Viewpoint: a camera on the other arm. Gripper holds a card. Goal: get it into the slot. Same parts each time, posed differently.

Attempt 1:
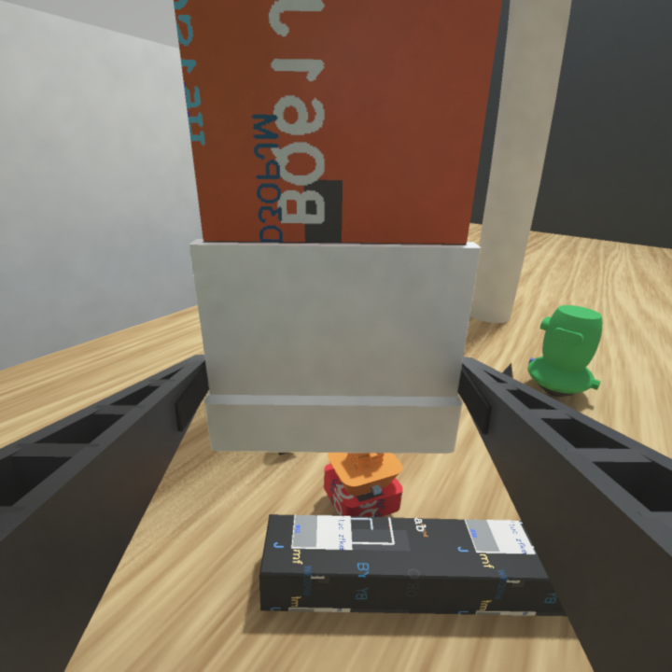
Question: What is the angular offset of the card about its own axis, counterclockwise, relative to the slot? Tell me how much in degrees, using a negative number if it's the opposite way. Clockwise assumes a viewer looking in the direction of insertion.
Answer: 0
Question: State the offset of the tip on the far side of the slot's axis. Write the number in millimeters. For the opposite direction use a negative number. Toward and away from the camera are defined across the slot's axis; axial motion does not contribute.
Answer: 0.0
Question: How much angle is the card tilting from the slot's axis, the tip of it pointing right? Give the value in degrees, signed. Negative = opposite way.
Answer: 0
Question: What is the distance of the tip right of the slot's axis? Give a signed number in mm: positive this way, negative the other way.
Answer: 0.0
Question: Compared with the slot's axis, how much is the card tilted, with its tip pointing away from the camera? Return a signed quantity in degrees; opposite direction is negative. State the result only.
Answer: 0

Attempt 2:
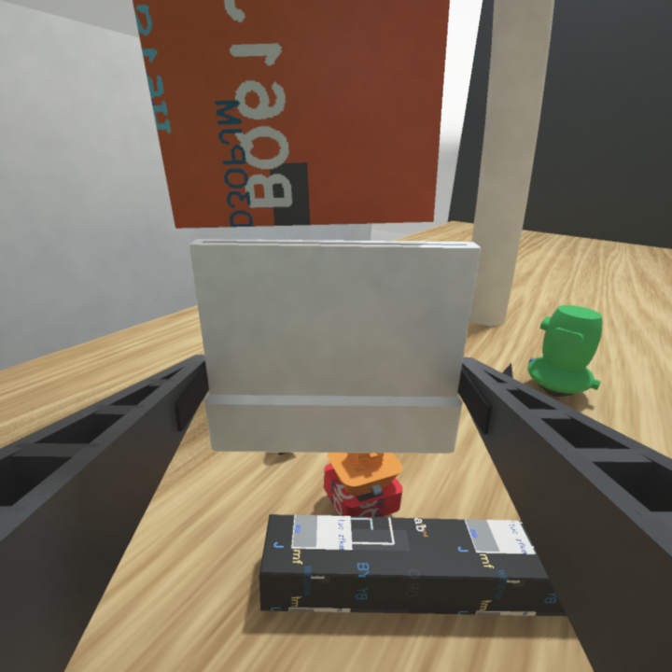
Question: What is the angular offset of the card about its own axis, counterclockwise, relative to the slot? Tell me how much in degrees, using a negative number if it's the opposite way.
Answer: 0
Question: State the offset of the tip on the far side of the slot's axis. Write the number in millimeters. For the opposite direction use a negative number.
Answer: 3.4
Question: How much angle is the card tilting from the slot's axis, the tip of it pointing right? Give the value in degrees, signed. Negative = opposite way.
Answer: 2
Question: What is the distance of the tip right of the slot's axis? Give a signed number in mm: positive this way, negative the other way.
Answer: -6.4
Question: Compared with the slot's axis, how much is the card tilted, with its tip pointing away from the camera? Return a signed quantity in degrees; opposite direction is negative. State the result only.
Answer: 0

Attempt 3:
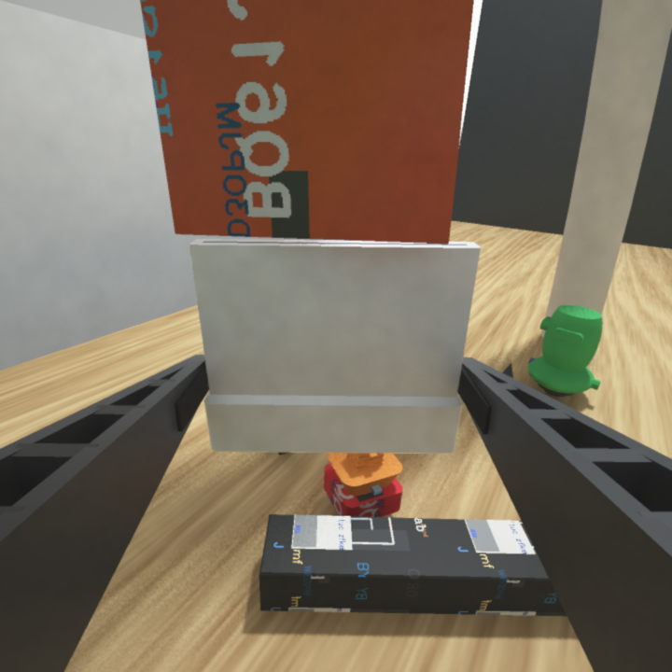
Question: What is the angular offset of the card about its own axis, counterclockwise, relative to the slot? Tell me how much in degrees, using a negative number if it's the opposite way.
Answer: -12
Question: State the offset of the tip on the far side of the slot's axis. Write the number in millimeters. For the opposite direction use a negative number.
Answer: -5.3
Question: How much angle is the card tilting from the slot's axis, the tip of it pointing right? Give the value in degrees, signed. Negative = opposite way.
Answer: 1
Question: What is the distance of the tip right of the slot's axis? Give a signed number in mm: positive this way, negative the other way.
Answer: -6.2
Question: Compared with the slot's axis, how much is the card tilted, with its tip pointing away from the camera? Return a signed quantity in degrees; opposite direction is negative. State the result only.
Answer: -2

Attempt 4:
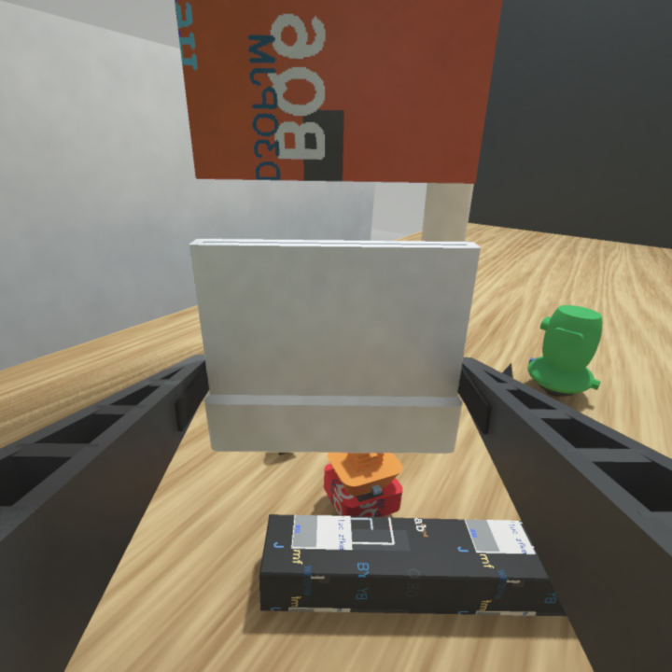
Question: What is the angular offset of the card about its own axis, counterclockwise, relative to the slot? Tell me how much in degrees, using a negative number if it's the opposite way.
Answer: 0
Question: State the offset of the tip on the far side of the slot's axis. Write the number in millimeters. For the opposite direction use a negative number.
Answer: 0.1
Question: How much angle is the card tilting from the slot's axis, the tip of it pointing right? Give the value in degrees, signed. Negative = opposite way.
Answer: 0
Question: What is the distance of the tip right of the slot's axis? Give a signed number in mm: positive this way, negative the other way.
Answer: 0.0
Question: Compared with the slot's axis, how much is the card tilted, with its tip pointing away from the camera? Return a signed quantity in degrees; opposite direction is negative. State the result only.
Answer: 0

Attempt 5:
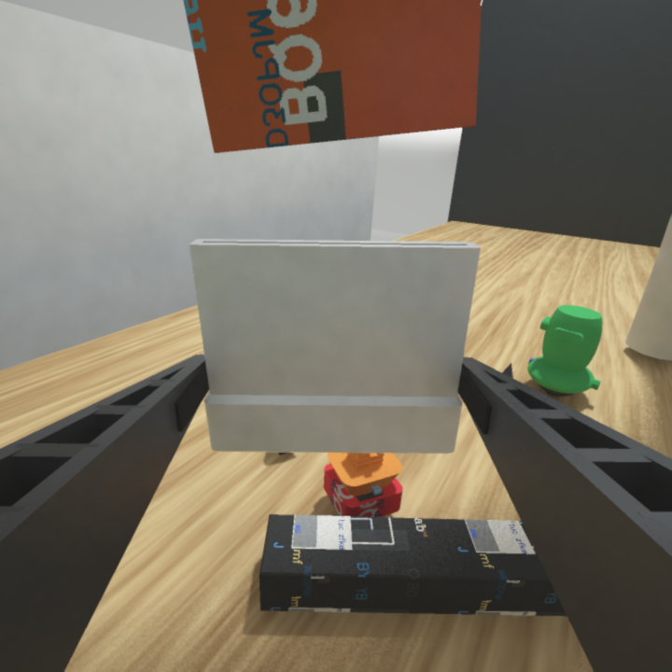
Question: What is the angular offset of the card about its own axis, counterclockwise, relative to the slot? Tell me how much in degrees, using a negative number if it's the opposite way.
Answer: -5
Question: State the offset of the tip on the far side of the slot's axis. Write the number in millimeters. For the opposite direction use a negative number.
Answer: 9.0
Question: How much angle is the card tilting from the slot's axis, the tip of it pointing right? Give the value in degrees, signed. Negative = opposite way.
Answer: 6
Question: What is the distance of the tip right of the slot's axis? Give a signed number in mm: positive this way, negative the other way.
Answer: 0.7
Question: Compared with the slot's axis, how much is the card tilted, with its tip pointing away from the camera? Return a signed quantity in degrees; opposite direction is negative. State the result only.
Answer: 0

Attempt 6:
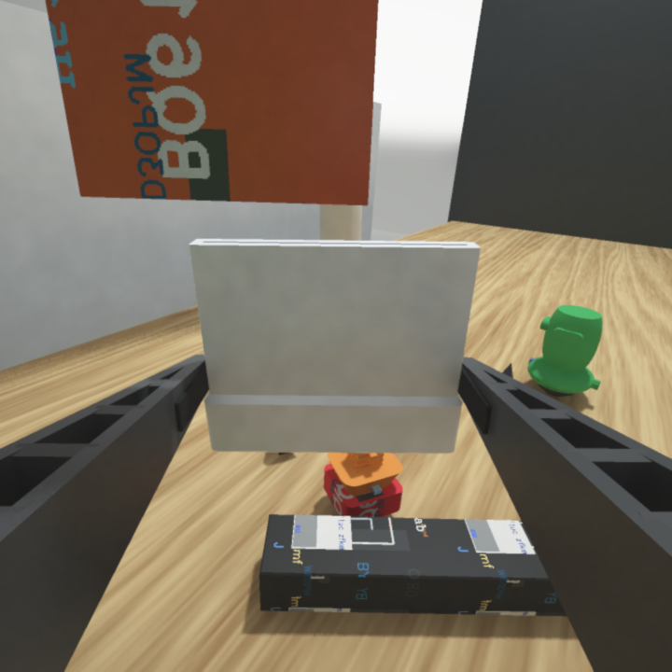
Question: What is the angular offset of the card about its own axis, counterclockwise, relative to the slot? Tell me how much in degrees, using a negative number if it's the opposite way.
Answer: -2
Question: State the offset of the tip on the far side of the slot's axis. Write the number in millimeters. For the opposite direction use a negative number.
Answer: -1.5
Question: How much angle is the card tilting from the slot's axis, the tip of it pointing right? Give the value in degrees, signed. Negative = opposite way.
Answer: -2
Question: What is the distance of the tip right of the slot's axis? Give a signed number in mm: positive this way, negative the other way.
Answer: -21.3
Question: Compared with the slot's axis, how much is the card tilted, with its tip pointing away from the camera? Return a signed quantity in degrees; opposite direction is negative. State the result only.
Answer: -4

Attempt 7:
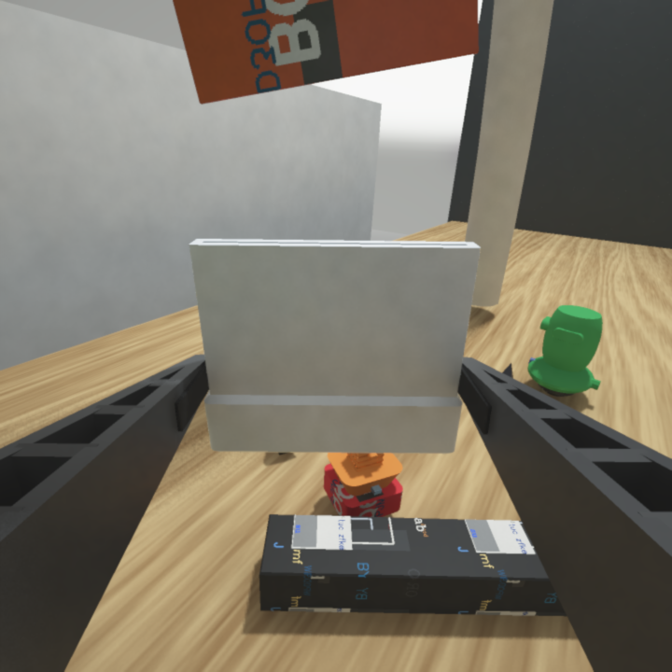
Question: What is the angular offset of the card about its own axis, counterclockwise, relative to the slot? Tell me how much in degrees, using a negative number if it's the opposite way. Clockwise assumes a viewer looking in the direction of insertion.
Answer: 0
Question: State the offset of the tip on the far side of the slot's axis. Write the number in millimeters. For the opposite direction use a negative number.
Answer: 7.7
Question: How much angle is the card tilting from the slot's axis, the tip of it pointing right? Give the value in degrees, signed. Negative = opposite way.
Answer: 10
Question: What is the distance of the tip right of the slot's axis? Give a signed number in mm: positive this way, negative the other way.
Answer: -0.2
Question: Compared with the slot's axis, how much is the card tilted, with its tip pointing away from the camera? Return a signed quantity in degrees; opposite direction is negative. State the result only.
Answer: 1

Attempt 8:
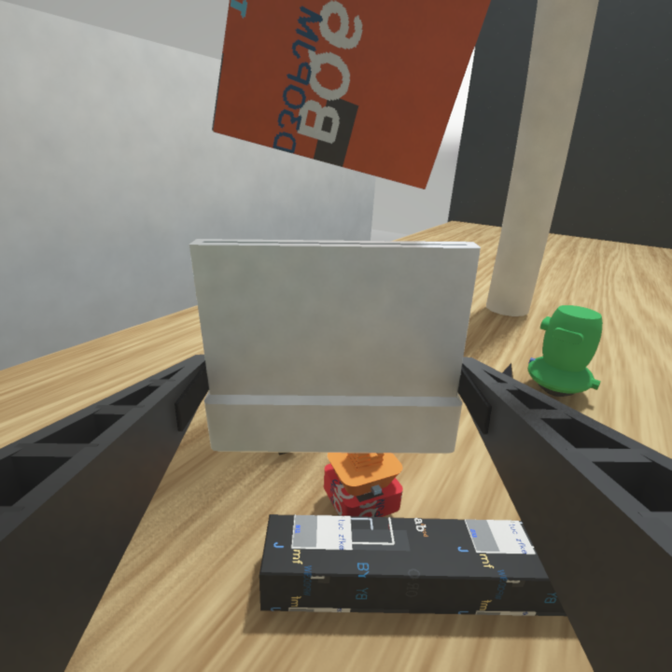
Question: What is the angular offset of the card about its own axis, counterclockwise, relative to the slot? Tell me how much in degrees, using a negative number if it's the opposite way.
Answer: 32
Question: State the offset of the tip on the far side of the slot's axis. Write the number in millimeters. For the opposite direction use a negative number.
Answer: 10.9
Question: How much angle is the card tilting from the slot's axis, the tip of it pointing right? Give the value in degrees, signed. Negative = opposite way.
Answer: -15
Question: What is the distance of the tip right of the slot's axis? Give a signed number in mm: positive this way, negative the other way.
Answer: 0.1
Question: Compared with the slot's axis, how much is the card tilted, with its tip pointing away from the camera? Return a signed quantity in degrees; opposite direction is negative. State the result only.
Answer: 0
